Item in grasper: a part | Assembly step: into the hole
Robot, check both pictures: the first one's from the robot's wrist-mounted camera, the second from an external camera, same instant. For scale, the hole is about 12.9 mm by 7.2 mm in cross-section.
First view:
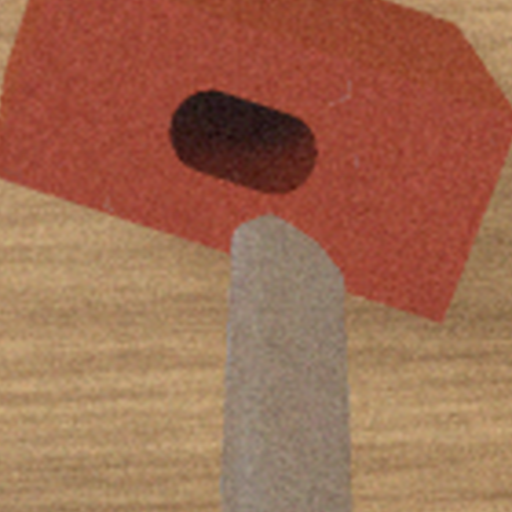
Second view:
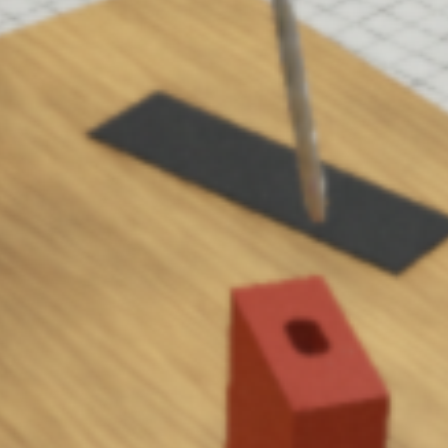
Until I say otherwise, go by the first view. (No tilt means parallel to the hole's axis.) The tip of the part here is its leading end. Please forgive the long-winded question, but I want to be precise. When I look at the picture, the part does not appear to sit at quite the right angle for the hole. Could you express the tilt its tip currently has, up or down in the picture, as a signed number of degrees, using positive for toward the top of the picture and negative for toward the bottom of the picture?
+11°

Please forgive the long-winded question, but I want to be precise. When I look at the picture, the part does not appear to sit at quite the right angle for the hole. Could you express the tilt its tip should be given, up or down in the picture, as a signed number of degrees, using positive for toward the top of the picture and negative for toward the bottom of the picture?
-11°

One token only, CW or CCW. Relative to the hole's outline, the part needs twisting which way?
CCW

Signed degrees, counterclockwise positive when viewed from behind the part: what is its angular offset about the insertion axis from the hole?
-16

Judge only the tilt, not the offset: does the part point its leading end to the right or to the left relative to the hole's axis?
Right

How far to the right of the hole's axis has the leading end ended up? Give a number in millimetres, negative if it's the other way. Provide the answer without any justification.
+2
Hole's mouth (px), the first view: (243, 142)
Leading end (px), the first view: (288, 239)
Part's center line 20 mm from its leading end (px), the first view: (287, 367)
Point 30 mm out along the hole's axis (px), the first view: (263, 232)
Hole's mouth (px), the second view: (306, 337)
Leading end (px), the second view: (318, 213)
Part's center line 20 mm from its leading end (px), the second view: (302, 123)
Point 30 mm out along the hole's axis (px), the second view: (314, 205)
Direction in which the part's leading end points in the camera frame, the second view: [0.20, 0.72, 0.67]
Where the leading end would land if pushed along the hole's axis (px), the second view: (310, 343)
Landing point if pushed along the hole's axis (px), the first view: (266, 150)
